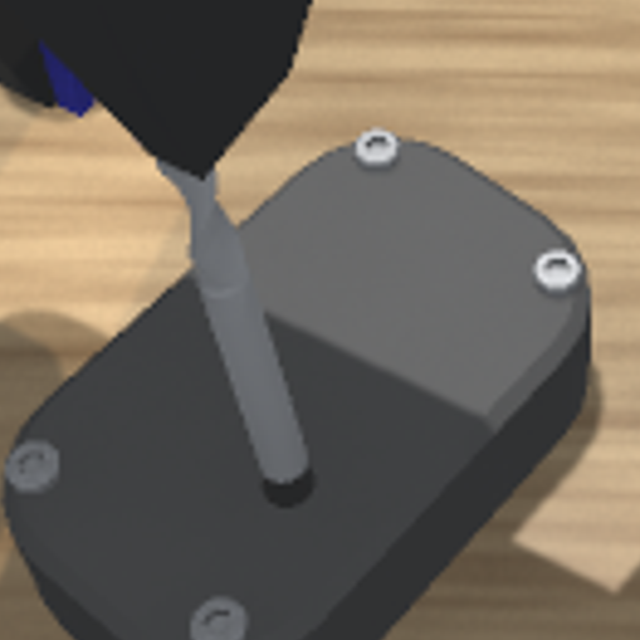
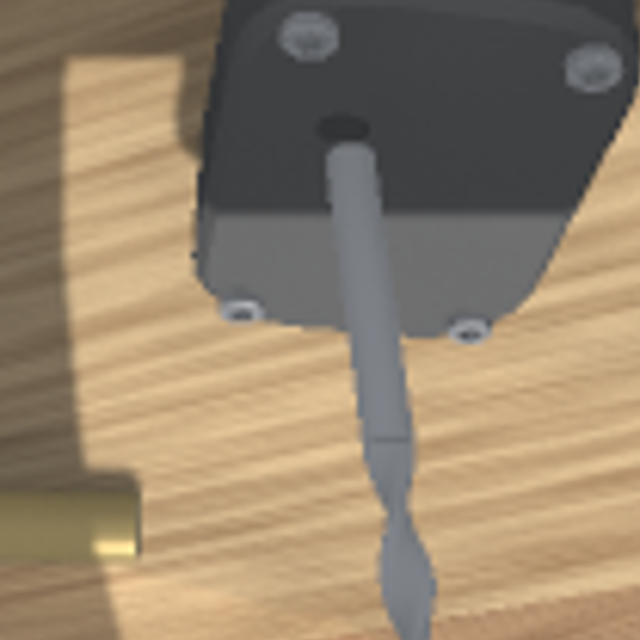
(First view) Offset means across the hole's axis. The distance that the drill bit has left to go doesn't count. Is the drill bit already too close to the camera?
No
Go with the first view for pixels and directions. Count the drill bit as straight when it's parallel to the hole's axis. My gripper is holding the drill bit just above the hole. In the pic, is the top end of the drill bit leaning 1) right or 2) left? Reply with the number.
2
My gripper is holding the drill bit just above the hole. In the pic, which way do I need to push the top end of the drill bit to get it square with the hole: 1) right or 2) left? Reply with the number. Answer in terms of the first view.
1
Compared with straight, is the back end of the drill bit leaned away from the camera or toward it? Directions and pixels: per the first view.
Away from the camera
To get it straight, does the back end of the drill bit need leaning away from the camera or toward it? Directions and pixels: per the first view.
Toward the camera
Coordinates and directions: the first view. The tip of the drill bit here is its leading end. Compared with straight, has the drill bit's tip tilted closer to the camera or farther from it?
Closer to the camera.
